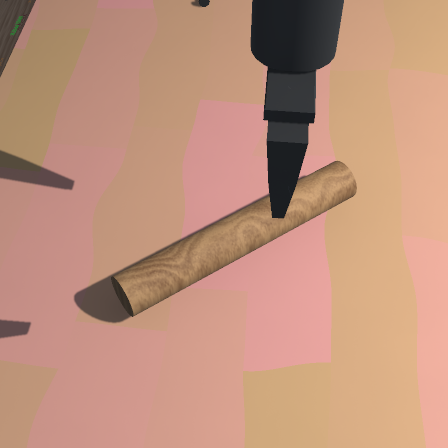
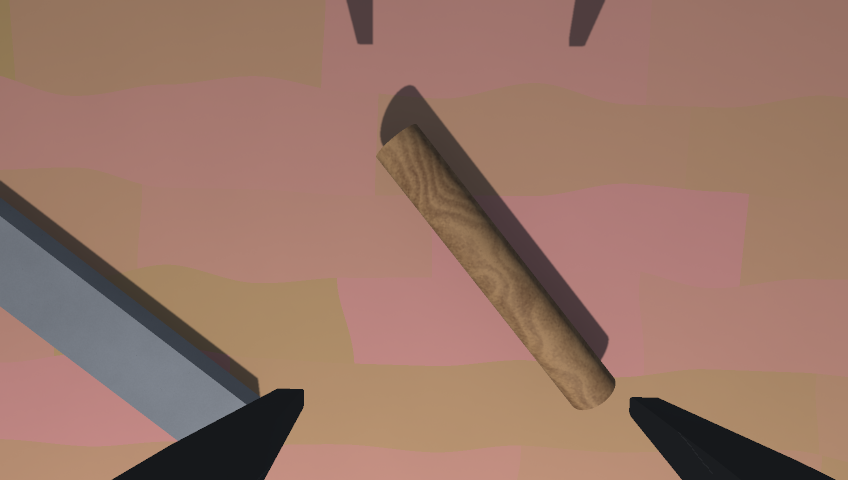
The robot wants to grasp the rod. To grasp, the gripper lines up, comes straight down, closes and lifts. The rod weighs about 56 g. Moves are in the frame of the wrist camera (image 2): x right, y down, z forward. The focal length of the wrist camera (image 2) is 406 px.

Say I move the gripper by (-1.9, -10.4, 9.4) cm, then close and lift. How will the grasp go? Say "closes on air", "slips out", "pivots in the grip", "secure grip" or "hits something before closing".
closes on air
